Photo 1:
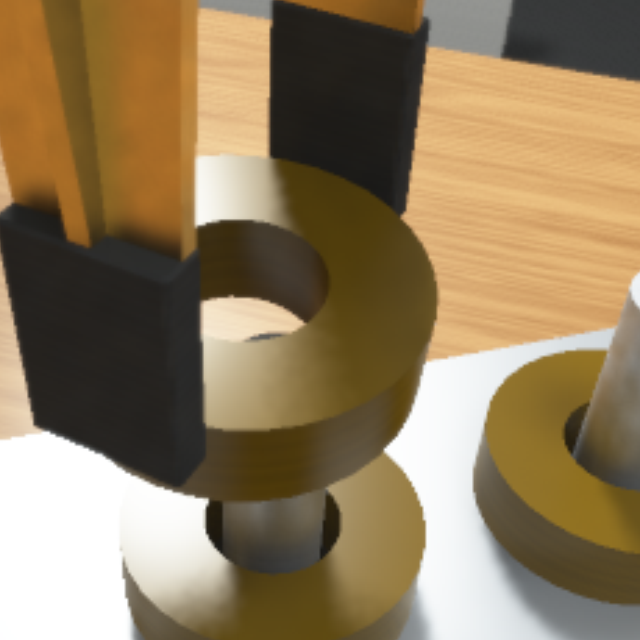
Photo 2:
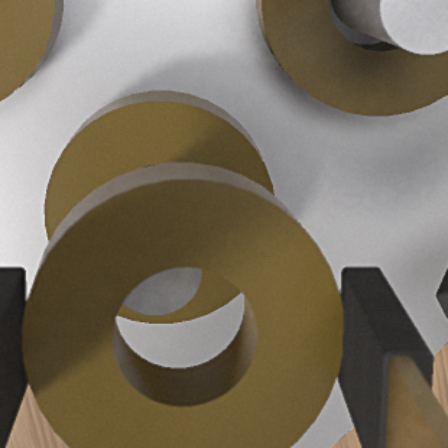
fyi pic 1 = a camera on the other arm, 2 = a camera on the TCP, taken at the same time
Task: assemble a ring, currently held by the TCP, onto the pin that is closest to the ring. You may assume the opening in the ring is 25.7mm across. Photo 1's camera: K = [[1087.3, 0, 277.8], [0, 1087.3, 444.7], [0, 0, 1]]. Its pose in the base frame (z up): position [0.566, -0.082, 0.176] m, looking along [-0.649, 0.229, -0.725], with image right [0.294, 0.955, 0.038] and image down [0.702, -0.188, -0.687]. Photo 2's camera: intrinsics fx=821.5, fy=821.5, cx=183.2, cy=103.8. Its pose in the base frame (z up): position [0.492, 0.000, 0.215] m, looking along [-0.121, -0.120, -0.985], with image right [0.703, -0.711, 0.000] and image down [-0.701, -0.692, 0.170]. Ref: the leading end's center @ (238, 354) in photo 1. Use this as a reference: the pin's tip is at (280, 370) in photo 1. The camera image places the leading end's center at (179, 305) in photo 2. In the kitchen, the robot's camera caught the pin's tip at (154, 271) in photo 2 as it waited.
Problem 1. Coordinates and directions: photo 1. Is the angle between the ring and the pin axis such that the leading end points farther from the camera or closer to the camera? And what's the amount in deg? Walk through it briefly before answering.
If it were straight, the ring would be seen about 48° from end-on
It's seen about 43° from end-on
Its back end leans 48 - 43 = 5° closer to the camera, so its leading end points farther from the camera
Answer: Farther, 5 degrees
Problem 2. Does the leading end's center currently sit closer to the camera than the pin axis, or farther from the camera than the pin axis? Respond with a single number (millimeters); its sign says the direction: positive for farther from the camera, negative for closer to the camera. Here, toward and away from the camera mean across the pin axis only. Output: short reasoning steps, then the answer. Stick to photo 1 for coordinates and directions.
Photo 1: leading end at (238, 354), pin at (280, 370)
Photo 2: leading end at (179, 305), pin at (154, 271)
Let g be the gap along the axis, d the offset away from photo 1's camera, and s the offset to the right in photo 1
s ≈ -6.9 mm
In photo 1 it looks 2.2 mm out along the axis: 0.74 g + 0.68 d + 0.02 s = 2.2
In photo 2 it looks 5.5 mm across the axis (right is positive): -0.84 d - 0.54 s = 5.5
Solving: g = 5.1 mm, d = -2.1 mm
Answer: -2.1
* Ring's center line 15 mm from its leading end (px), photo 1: (241, 283)
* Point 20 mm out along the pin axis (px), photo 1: (286, 270)
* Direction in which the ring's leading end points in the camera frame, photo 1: [-0.06, 0.62, 0.78]
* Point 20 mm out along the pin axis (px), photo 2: (151, 312)
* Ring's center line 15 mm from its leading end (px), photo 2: (184, 335)
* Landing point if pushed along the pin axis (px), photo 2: (179, 295)
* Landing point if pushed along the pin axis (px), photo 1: (237, 377)
